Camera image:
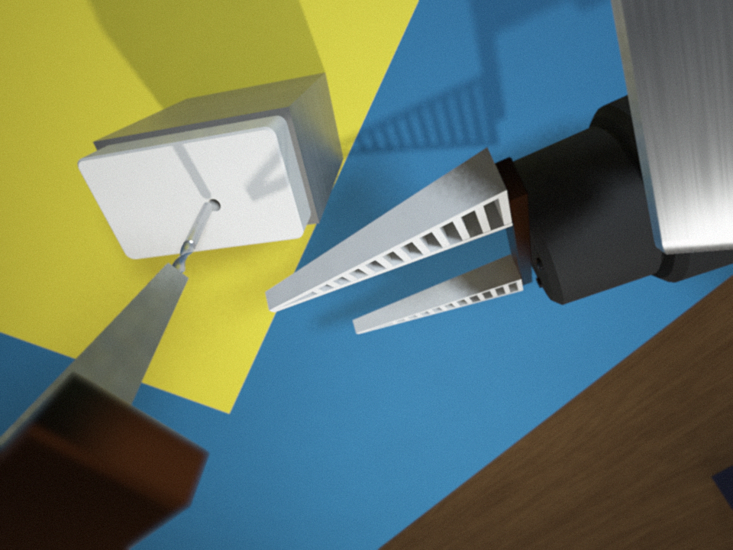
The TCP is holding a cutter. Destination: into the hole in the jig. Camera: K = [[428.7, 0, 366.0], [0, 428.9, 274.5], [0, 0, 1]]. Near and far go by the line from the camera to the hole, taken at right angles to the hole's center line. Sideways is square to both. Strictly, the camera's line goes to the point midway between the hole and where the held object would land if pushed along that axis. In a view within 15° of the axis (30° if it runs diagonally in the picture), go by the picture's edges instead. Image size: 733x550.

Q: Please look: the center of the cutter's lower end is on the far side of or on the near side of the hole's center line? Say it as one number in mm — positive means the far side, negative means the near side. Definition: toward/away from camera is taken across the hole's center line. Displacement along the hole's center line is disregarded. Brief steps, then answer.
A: Leading end at (208,206), hole at (213,205)
Gap along the axis ≈ 3.5 mm
Pushed straight in, it lands at (211,202)
Its miss has a component of 0.2 px to the near side
Scale that way ≈ 1.99 px/mm
Offset = 0.2 / 1.99 = 0.1 mm
=> -0.1
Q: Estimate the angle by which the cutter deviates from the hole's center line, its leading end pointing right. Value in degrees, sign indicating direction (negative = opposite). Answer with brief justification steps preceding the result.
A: Leading end at (208,206)
30 mm back along its center line: (188,247)
If it were straight, that would be at (176,240)
The difference has a component of 13.8 px right
At about 2.96 px/mm, that's 13.8 / 2.96 = 4.7 mm
Its tail end leans asin(4.7 / 30) = 9° that way, so its leading end points left
=> -9
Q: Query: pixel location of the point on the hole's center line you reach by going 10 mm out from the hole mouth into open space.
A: (204,215)
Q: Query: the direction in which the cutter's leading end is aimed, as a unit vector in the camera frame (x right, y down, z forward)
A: [-0.05, -0.62, 0.78]
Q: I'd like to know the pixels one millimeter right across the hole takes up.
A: 2.5
